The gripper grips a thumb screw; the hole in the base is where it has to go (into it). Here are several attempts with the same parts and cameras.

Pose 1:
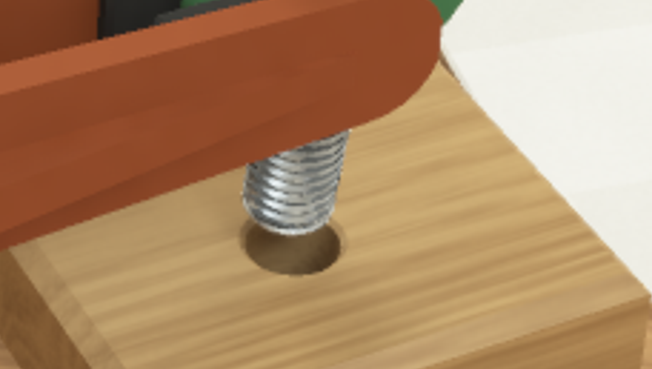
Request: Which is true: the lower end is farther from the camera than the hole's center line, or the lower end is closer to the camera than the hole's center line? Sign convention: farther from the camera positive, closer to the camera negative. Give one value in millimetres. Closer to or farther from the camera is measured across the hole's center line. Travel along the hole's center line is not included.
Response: -1
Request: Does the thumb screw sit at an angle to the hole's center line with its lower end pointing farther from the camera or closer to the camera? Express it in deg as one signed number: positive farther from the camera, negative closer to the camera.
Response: 9
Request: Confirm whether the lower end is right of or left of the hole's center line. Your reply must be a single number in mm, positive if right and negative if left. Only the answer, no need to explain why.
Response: -1
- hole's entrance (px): (293, 240)

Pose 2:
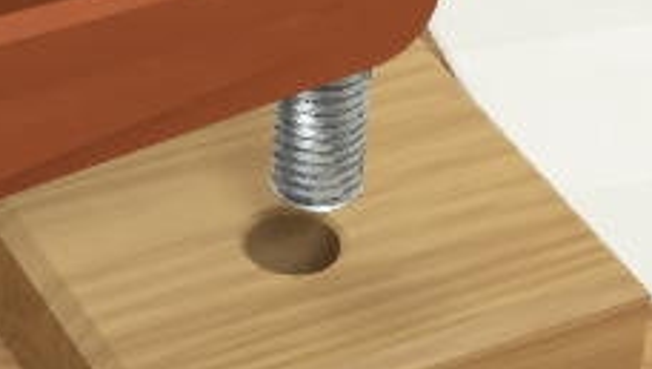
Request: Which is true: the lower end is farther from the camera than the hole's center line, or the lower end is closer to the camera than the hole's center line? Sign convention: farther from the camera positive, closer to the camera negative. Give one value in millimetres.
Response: 1
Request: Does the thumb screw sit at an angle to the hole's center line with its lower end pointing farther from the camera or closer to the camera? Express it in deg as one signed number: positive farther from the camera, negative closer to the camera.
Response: 0
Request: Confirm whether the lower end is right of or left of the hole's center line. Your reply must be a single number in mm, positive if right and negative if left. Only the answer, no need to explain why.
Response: 2
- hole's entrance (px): (293, 240)

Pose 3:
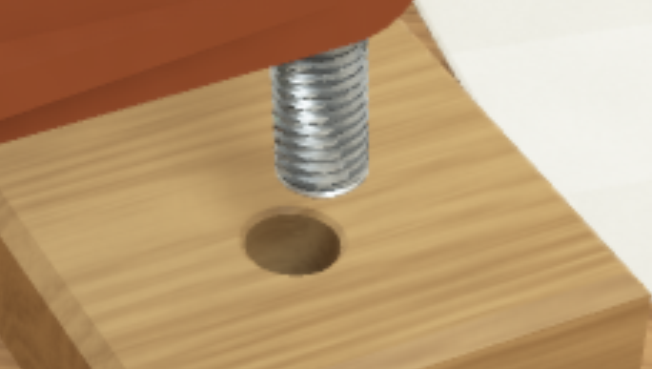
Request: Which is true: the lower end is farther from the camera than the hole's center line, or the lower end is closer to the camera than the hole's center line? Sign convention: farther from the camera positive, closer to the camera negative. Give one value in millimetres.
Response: -3
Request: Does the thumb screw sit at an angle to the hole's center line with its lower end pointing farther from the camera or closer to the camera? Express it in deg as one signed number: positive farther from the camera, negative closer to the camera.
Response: 1
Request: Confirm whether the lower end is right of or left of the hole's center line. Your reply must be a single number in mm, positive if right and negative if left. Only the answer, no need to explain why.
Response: 2
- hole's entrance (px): (293, 240)

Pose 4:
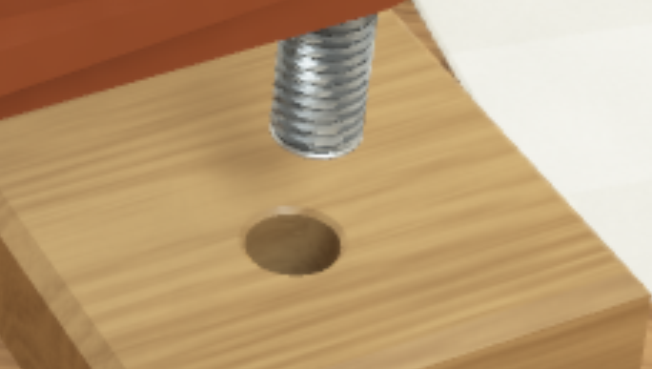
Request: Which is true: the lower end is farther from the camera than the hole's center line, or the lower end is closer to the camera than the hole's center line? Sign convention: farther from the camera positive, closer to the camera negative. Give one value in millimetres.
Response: -1
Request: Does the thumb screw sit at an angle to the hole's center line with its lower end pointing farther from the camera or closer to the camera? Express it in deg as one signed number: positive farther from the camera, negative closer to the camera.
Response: 0
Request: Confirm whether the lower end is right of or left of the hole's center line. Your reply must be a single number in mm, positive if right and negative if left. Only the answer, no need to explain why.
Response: 1
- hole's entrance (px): (293, 240)

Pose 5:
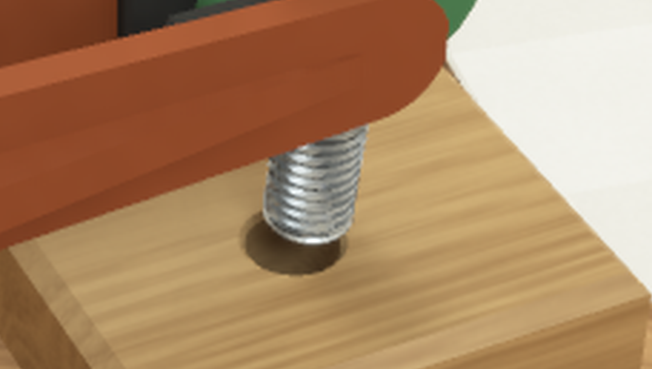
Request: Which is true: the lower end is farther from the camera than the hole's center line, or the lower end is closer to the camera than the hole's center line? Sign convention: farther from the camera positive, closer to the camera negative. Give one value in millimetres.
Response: 2
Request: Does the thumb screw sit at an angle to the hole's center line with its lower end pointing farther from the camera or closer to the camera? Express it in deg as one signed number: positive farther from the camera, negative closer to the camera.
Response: 5
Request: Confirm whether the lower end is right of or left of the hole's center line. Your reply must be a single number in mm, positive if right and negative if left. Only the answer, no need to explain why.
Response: 1
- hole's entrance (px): (293, 240)

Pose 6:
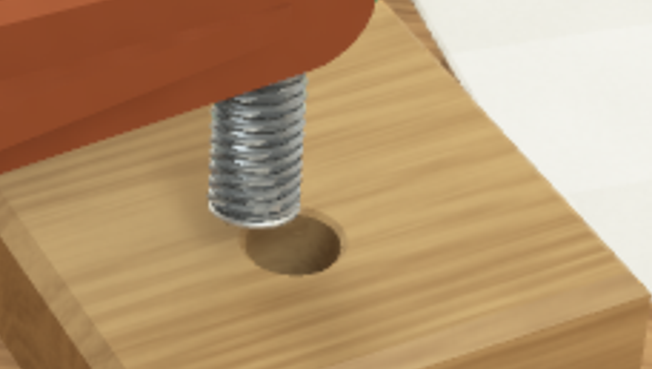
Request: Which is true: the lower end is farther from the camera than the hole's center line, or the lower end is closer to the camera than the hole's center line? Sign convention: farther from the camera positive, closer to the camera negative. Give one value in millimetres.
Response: -1
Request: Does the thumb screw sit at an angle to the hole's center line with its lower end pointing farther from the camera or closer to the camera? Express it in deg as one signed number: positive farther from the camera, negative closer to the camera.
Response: -11
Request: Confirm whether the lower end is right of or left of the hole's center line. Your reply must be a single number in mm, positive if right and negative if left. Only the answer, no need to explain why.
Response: -3
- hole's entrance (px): (293, 240)

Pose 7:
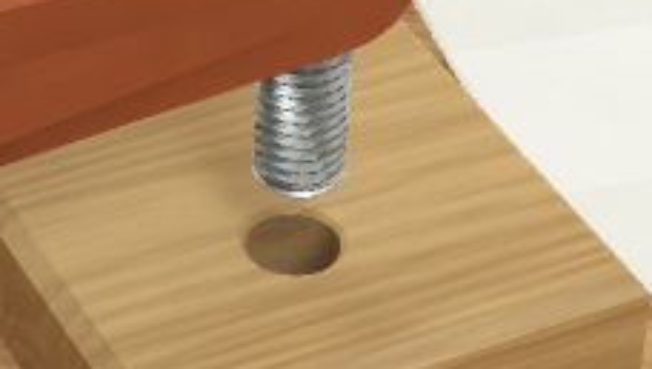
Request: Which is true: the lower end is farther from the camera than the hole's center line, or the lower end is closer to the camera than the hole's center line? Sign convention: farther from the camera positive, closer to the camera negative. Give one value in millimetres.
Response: 0
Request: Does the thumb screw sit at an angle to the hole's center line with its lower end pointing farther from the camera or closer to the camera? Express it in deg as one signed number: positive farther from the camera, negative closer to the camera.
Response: 0
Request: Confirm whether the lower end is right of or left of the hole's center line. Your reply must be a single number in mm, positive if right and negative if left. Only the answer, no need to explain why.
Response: 0
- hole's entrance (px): (293, 240)

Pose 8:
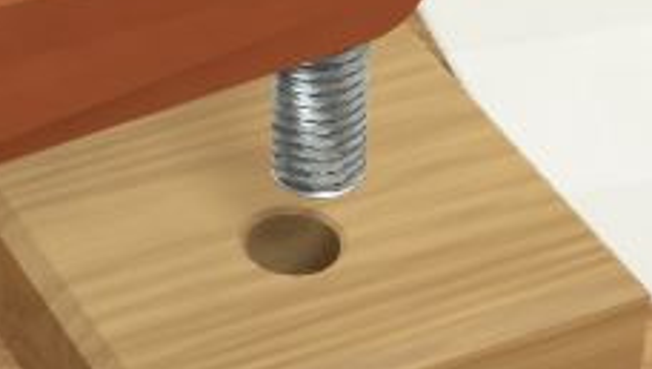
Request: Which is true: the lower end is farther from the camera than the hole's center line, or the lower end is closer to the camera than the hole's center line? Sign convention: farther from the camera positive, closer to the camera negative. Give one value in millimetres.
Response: -3
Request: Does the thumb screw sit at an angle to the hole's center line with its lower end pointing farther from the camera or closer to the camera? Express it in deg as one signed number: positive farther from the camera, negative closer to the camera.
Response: -3
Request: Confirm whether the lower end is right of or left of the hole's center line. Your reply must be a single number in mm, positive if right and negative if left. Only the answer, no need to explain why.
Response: 2
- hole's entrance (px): (293, 240)
